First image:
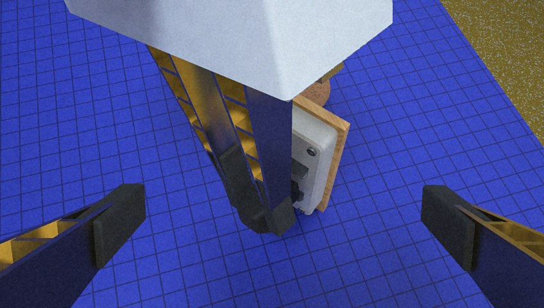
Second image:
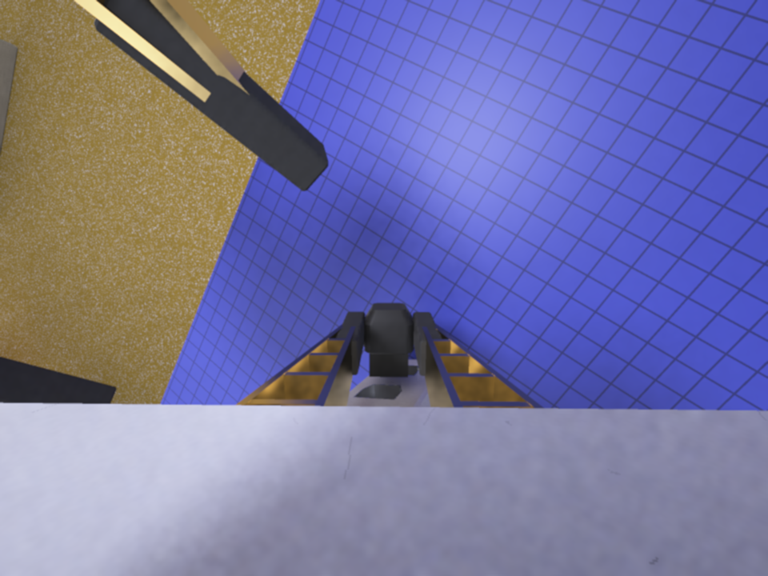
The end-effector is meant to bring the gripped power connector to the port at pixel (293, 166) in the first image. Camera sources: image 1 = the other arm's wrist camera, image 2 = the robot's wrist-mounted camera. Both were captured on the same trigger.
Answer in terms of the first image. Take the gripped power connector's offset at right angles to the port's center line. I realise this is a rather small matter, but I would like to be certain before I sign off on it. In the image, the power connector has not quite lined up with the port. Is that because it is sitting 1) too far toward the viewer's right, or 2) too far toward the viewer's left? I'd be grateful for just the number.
1
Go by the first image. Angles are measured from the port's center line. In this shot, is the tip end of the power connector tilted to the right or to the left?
It's tilted to the right.
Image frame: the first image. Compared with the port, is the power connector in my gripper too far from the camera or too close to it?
It's too far from the camera.
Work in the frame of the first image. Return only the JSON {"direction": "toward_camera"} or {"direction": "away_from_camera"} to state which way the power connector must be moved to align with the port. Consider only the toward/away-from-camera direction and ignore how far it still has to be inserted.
{"direction": "toward_camera"}
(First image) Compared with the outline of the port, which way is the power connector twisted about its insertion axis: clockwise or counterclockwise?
It's twisted counterclockwise.
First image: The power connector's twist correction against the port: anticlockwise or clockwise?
The twist correction is clockwise.
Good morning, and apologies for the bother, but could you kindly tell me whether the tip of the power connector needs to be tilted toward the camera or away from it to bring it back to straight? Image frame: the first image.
Toward
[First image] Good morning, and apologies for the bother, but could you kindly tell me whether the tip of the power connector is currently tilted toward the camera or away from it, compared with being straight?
Away
